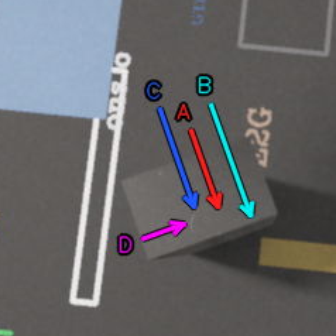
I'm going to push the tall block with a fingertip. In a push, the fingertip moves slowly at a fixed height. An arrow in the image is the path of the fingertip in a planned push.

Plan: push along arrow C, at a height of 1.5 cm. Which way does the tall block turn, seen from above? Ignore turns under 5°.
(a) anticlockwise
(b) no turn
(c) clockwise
a

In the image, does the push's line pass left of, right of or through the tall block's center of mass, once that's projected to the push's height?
Left of it

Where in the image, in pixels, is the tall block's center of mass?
(213, 207)

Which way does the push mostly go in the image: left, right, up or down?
down
